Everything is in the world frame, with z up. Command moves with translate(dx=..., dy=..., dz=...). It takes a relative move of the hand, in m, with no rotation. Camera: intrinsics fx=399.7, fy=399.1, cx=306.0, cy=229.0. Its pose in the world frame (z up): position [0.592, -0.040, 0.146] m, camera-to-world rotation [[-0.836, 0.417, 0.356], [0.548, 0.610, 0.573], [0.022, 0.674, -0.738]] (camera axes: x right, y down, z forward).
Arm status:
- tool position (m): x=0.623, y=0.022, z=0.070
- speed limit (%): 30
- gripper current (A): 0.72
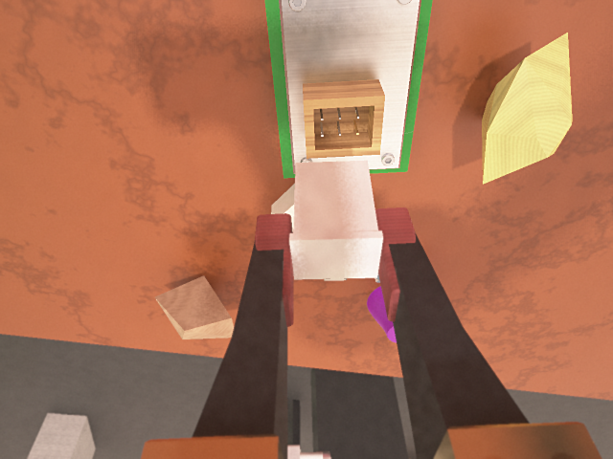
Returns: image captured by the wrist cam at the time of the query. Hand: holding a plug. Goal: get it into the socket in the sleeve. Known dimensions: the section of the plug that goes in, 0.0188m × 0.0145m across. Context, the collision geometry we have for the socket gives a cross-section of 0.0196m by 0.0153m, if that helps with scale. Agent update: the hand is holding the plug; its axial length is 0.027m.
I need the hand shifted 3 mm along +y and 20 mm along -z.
translate(dx=0.000, dy=0.003, dz=-0.020)

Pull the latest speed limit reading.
30%
